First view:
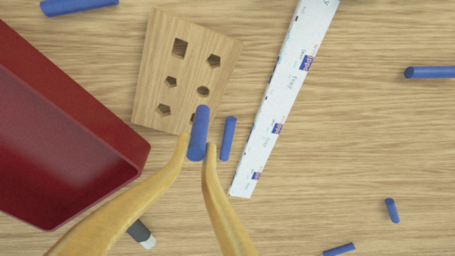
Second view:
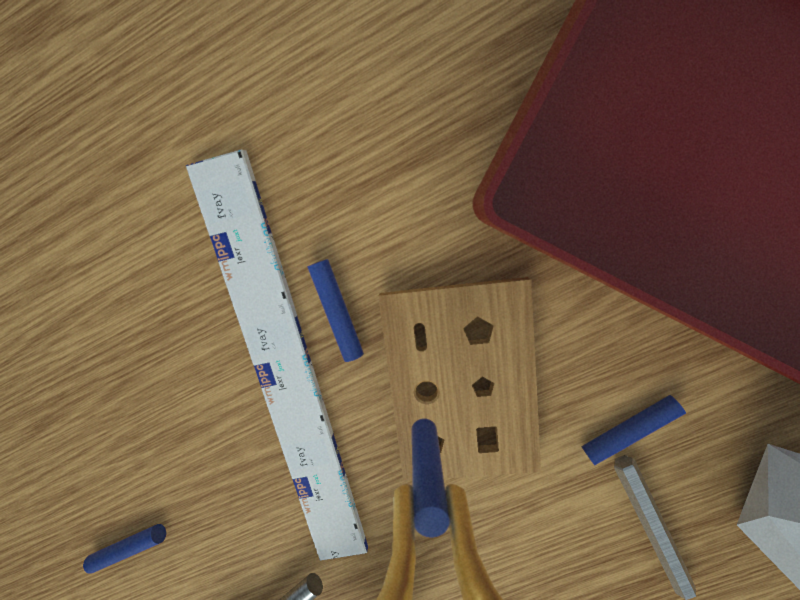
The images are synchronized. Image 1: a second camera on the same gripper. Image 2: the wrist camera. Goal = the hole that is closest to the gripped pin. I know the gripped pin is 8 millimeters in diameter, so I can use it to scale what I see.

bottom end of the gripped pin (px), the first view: (203, 110)
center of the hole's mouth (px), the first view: (202, 92)
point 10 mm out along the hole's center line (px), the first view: (202, 99)
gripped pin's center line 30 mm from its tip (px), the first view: (197, 143)
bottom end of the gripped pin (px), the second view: (424, 430)
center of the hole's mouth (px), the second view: (426, 392)
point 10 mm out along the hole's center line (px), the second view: (426, 405)
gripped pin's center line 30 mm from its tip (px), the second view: (429, 497)
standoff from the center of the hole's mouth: 24.5 mm
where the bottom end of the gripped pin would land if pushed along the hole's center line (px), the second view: (424, 394)
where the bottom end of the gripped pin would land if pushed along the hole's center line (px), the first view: (204, 92)
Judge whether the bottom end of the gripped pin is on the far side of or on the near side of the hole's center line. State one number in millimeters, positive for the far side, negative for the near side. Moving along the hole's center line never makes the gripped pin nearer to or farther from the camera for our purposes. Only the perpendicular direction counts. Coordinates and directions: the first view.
-0.6
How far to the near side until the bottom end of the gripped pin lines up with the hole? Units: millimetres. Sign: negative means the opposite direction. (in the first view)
-0.6
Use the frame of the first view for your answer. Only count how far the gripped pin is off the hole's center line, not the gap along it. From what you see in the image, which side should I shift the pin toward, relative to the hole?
The left
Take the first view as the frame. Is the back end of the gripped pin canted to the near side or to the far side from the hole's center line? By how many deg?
near side, 1°
